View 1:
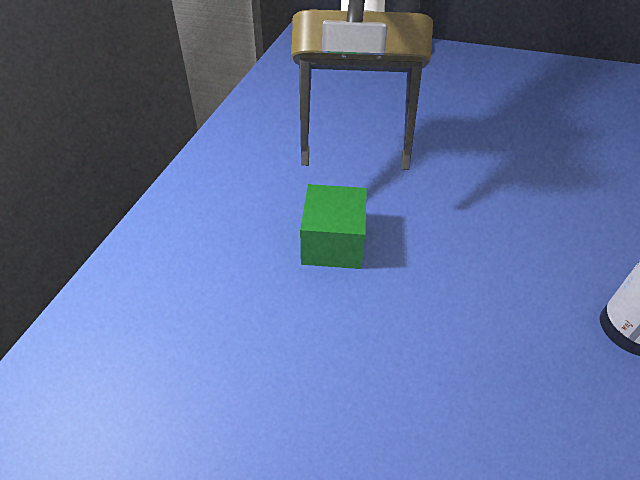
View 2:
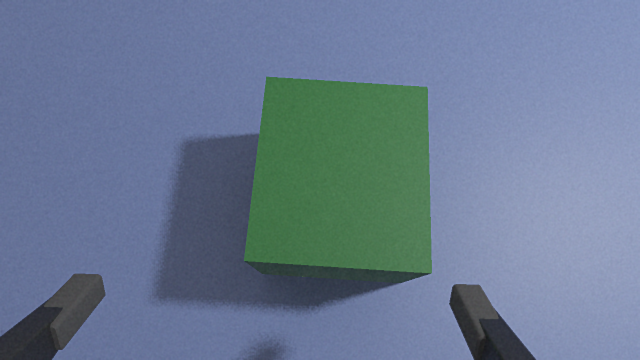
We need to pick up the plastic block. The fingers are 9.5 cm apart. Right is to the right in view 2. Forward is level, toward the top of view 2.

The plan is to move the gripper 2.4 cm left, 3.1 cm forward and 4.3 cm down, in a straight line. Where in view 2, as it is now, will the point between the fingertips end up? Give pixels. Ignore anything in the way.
(229, 214)

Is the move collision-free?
No
